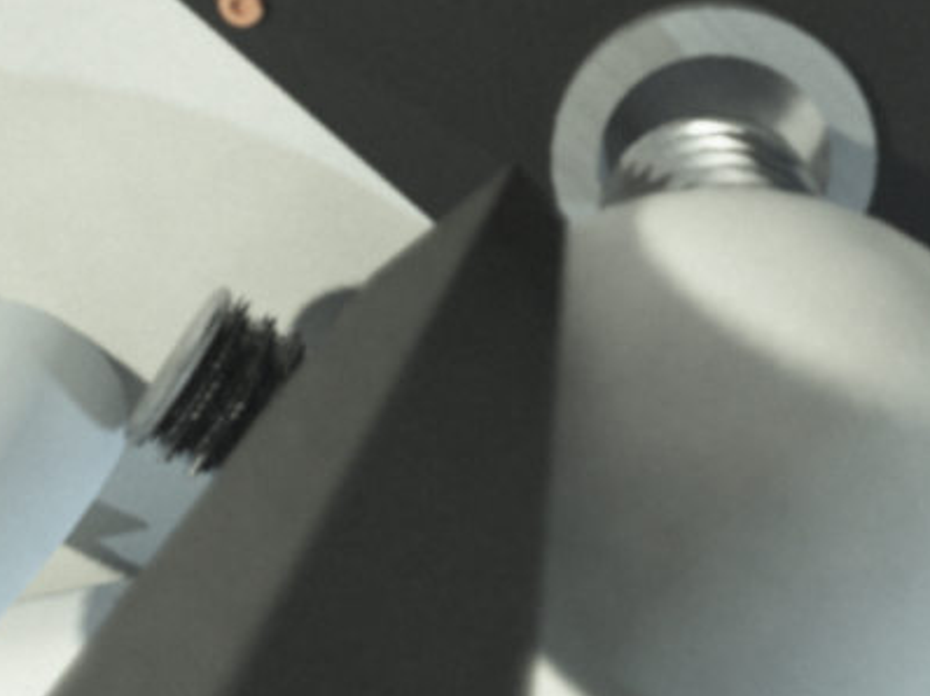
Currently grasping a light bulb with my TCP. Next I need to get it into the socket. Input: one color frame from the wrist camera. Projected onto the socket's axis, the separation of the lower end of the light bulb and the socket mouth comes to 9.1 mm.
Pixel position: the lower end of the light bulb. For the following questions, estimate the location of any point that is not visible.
(712, 218)

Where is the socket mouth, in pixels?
(714, 167)

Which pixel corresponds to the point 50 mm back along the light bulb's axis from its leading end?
(724, 471)

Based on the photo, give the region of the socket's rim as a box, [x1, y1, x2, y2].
[598, 54, 831, 271]

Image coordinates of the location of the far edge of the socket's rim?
(719, 271)

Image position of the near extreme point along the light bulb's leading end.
(706, 119)

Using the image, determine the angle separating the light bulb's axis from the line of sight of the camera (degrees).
25°

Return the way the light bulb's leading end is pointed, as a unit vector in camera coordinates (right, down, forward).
[-0.03, -0.55, 0.84]

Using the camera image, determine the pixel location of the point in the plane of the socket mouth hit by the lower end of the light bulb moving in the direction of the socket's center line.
(710, 184)
